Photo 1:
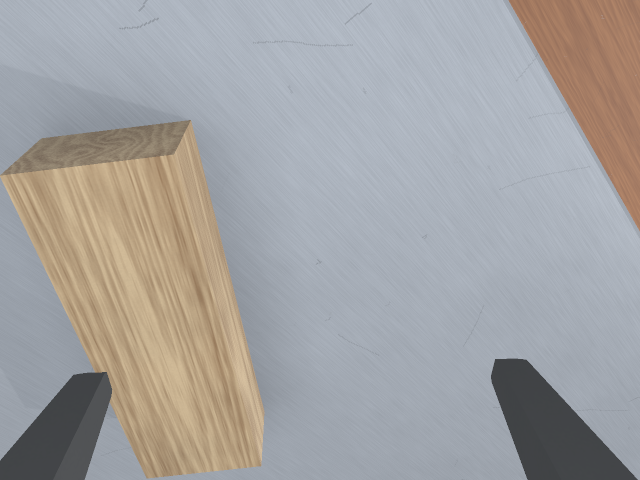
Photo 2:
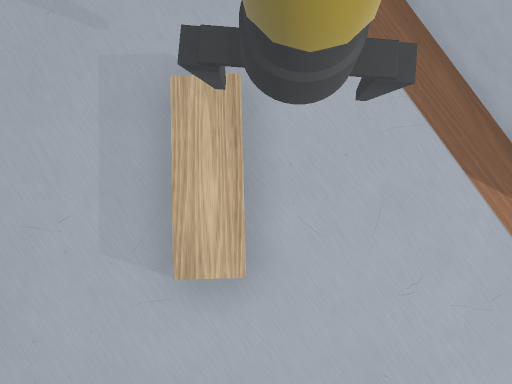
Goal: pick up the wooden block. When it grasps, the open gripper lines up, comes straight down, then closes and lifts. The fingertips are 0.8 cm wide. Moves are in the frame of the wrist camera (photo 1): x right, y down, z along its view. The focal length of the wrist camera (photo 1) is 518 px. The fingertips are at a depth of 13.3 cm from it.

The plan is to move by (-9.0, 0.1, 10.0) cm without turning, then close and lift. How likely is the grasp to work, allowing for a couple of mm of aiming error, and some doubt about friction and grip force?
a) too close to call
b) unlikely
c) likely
b
